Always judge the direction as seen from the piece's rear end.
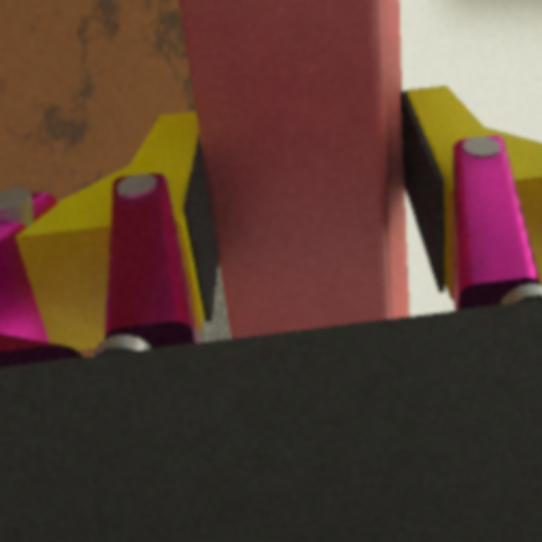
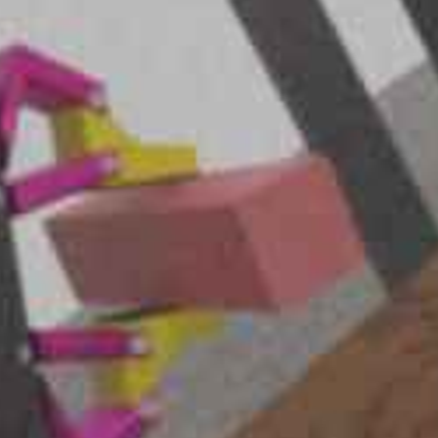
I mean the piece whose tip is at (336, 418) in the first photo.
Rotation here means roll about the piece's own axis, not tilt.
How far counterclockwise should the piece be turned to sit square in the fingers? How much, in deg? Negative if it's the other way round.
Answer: +15.6

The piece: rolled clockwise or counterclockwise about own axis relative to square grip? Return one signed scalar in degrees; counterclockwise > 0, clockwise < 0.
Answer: -15.6
